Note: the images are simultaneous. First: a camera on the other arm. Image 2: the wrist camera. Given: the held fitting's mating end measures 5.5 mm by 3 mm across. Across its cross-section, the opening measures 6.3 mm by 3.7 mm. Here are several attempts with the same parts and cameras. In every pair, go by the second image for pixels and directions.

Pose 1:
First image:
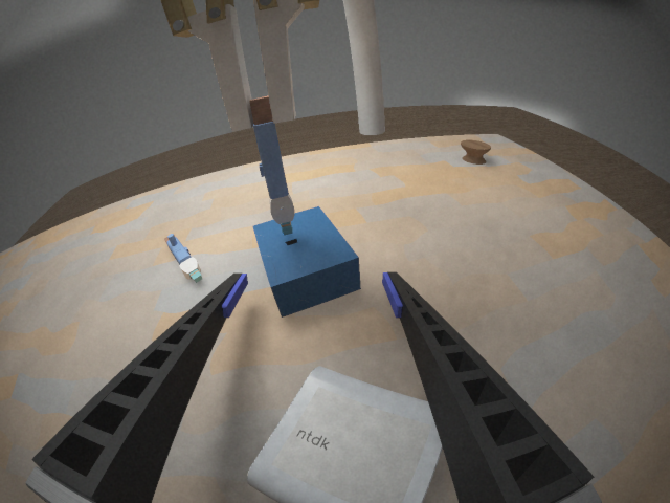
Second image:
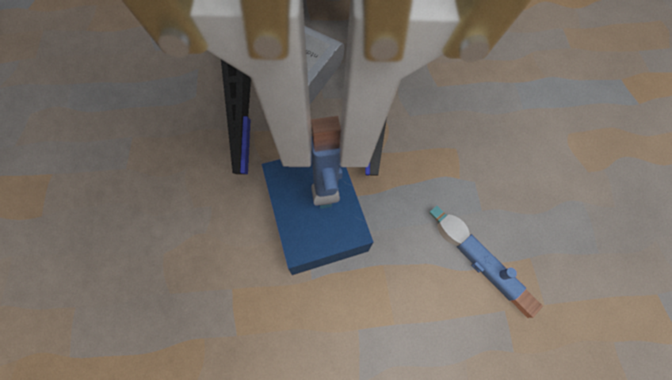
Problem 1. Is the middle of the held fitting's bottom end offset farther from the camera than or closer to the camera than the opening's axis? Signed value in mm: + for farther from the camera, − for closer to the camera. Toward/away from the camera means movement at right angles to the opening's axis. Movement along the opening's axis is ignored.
-4.4
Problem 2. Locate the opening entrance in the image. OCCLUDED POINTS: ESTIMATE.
(322, 198)
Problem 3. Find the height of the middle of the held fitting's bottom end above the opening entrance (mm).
2.9 mm

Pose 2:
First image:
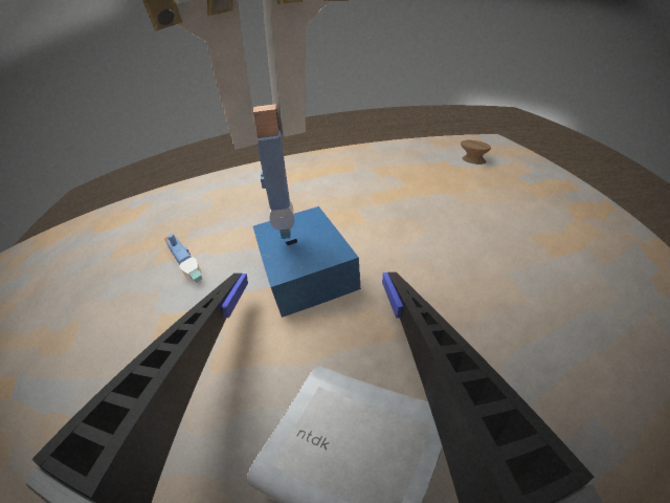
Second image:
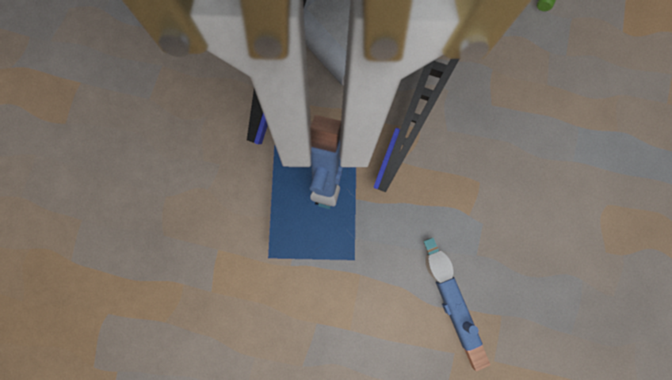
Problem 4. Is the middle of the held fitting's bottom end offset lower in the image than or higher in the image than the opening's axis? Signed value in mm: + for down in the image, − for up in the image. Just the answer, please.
2.2
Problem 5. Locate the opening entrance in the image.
(321, 201)
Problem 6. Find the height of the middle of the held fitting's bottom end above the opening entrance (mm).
2.9 mm
